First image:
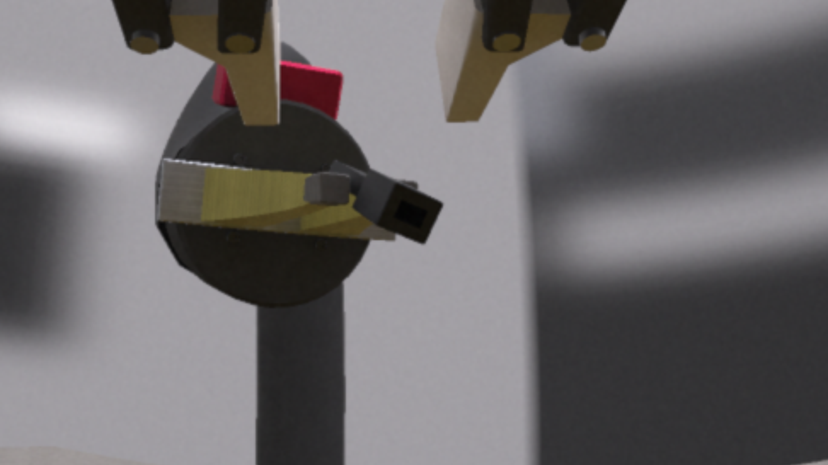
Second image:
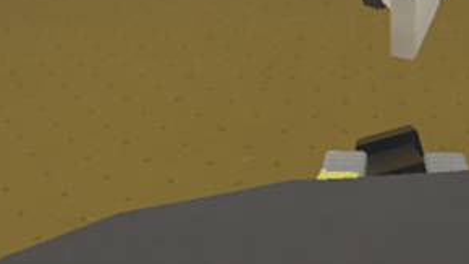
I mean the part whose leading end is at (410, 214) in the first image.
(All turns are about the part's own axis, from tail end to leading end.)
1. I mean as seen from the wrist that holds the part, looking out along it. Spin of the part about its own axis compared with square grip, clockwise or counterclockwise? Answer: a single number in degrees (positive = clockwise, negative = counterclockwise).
-17
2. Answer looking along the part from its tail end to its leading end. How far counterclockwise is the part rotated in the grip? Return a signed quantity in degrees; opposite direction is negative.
+17
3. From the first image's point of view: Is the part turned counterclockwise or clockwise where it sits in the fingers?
Clockwise
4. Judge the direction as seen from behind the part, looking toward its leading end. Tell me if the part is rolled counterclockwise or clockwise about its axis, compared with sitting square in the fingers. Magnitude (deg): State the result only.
Counterclockwise, 17°
